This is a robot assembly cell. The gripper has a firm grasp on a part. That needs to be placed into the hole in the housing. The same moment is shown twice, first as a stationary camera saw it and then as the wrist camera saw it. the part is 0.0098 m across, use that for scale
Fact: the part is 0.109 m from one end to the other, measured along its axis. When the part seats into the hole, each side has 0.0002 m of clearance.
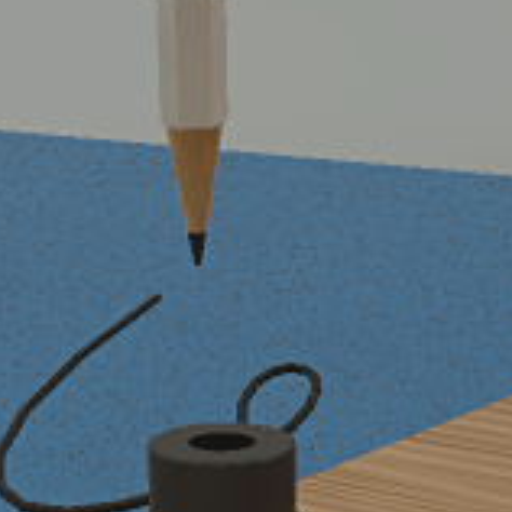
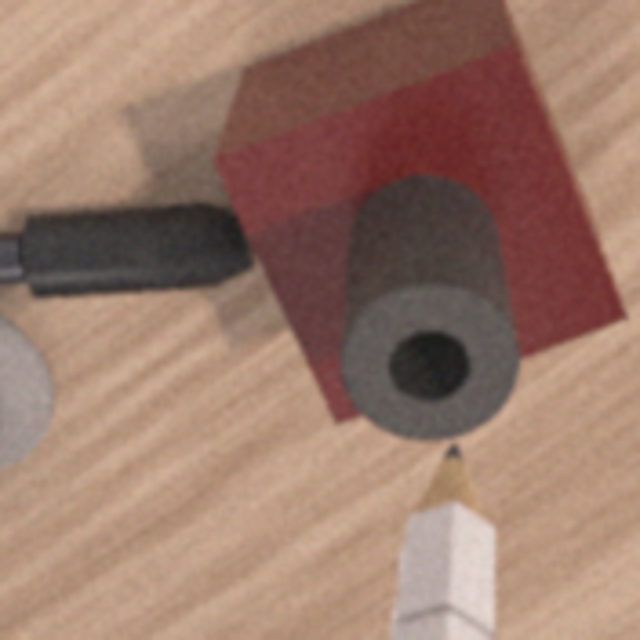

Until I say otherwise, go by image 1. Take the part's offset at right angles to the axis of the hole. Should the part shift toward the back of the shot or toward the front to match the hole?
Toward the front

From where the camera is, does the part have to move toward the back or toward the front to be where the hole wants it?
front

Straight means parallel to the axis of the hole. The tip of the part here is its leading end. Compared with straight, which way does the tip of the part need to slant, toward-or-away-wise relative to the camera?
Toward the camera

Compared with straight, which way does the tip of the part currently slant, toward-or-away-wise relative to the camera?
Away from the camera

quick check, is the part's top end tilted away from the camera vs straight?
no

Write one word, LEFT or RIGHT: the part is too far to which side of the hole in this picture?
LEFT

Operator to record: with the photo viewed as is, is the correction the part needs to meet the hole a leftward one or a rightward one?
Rightward
